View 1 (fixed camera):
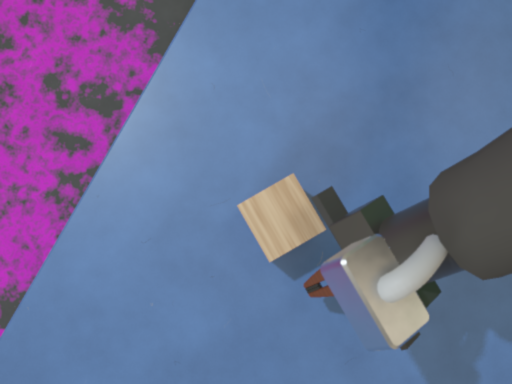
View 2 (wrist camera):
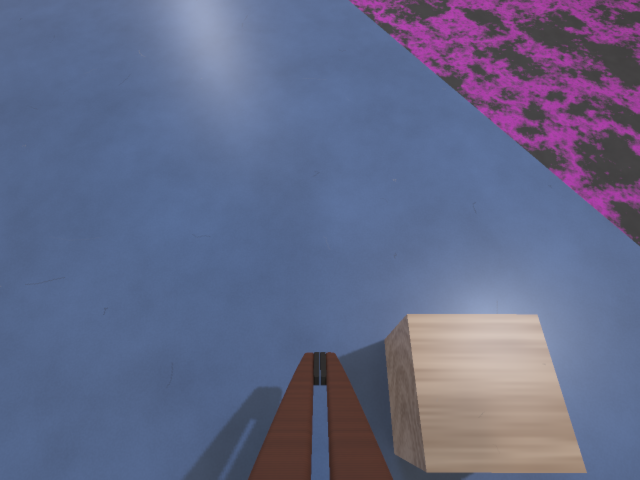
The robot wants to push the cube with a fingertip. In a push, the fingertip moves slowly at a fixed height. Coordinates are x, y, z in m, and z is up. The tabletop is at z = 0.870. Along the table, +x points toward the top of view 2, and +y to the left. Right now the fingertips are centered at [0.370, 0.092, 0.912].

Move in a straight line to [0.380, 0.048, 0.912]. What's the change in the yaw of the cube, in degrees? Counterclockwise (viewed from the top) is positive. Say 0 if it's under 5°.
-24
